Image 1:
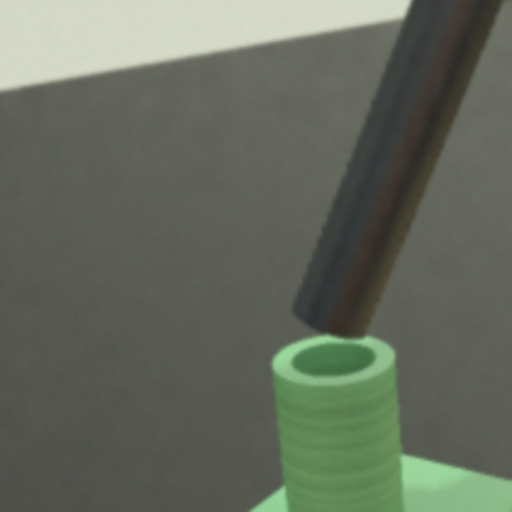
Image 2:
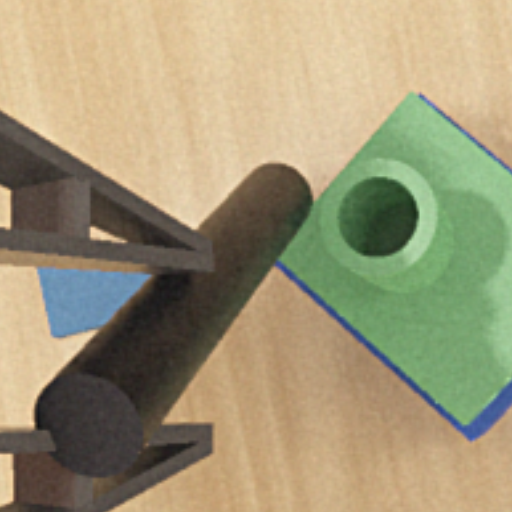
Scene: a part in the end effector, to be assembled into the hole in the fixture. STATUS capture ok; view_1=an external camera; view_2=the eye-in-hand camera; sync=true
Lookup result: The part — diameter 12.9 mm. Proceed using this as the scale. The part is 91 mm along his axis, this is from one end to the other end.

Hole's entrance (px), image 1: (333, 359)
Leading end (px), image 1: (328, 320)
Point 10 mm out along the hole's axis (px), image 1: (329, 306)
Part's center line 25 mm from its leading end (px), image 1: (384, 180)
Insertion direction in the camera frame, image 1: [0.04, 0.91, 0.40]
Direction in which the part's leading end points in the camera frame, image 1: [-0.38, 0.87, 0.32]
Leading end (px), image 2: (276, 198)
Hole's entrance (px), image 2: (377, 217)
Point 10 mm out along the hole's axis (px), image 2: (369, 209)
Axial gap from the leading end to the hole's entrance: 13.9 mm
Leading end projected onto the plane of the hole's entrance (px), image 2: (293, 210)
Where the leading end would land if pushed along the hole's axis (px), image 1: (335, 398)
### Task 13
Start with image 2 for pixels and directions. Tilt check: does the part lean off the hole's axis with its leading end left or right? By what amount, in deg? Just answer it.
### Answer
2 deg right
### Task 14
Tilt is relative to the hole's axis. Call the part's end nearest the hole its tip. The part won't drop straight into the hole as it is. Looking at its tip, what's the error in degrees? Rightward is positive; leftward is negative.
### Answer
+2°
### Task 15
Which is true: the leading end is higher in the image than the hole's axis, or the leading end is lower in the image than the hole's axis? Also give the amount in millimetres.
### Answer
1.9 mm higher
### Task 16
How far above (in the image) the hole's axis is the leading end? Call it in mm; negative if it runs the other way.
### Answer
1.9
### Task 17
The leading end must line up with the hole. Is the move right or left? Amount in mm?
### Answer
15.8 mm right
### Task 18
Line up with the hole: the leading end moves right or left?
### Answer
Right
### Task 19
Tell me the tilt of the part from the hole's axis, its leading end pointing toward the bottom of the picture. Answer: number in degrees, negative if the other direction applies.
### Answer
-25
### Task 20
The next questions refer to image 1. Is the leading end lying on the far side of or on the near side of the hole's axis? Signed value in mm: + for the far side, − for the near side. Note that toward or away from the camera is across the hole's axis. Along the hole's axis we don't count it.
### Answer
-15.9
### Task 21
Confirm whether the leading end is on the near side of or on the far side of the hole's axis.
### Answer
Near side
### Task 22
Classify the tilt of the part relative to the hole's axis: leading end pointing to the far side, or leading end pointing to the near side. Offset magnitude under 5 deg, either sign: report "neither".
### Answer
neither
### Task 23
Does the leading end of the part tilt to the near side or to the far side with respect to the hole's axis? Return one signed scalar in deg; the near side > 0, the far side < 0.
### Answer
1
